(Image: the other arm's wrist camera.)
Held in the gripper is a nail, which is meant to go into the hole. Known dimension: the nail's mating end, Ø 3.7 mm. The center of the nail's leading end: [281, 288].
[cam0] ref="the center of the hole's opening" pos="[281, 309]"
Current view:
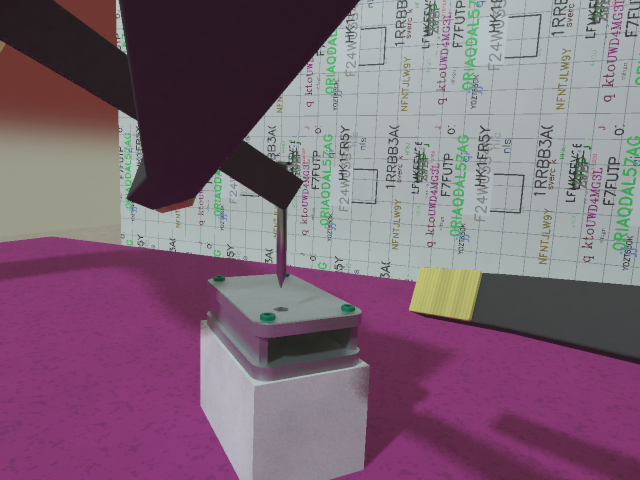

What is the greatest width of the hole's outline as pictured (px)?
16 px
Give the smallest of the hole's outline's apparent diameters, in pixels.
4 px
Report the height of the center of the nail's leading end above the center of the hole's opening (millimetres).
8.2 mm
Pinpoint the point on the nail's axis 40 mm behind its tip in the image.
[282, 177]
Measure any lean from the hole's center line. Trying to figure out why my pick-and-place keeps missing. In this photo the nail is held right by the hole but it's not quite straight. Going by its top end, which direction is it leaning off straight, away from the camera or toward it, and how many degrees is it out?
Away from the camera, 6°
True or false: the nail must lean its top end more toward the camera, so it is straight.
True
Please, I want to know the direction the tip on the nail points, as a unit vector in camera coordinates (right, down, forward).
[-0.02, 1.00, 0.04]
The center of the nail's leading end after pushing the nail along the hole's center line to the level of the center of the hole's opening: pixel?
[280, 309]
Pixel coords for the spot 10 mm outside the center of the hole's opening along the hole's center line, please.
[282, 282]
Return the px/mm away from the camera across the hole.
0.8
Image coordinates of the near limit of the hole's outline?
[281, 311]
